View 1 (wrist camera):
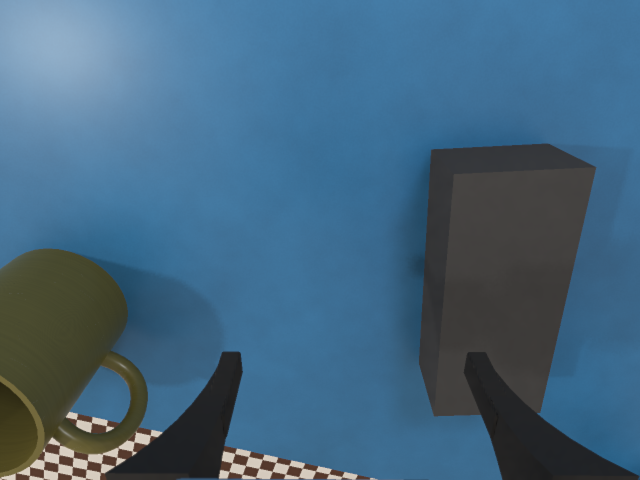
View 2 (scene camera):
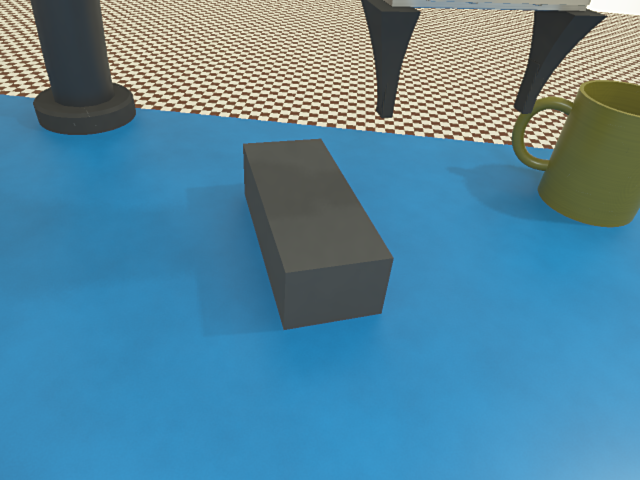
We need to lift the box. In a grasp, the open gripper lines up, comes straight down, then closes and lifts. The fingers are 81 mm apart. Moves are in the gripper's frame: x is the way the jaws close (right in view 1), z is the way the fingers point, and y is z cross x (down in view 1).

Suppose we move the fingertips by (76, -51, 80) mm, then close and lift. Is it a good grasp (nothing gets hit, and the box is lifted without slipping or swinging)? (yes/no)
yes
